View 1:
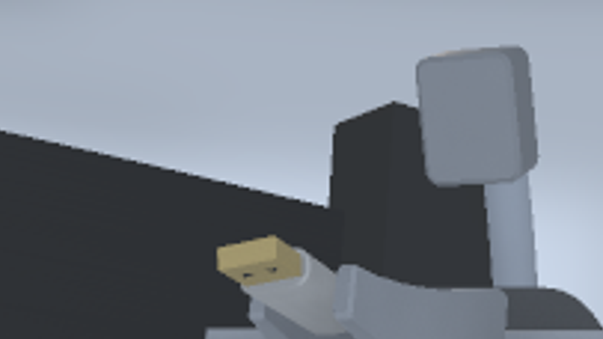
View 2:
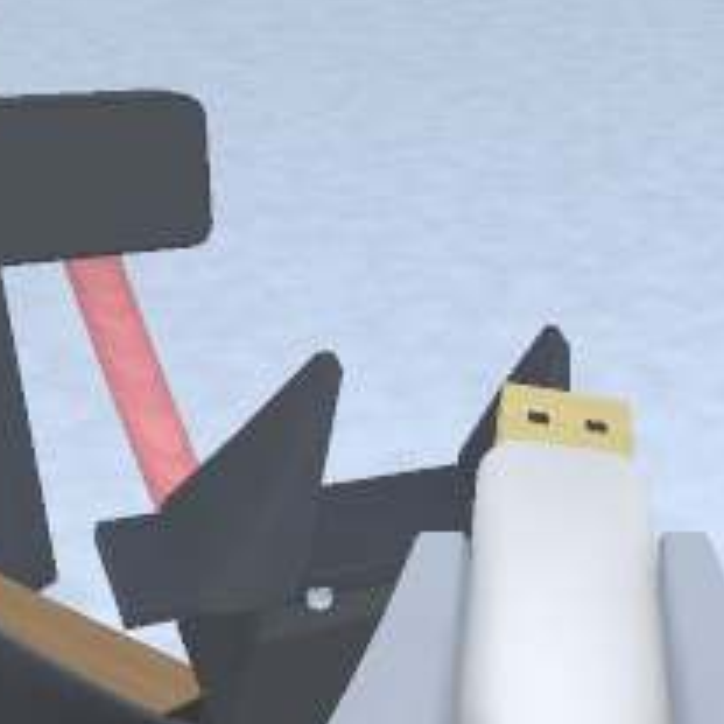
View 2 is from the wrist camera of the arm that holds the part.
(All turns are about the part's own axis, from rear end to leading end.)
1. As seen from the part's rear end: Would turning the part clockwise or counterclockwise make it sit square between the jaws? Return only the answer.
counterclockwise

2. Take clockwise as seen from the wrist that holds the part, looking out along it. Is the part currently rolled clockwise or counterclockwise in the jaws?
clockwise

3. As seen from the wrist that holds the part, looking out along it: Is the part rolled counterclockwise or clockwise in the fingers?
clockwise
